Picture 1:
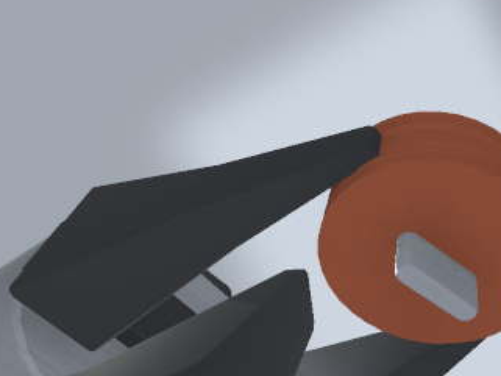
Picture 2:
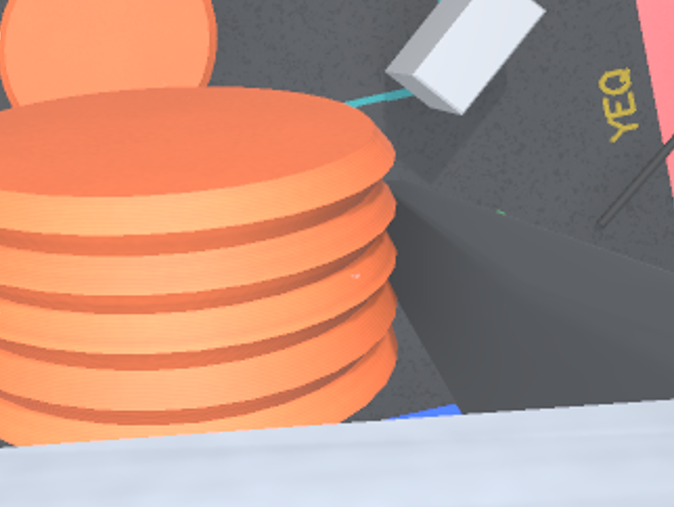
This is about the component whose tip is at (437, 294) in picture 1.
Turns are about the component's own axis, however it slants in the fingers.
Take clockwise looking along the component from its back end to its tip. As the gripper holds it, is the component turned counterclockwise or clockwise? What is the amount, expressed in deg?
Clockwise, 14°
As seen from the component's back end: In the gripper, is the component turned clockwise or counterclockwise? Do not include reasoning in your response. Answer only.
Clockwise
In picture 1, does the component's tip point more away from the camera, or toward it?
Toward
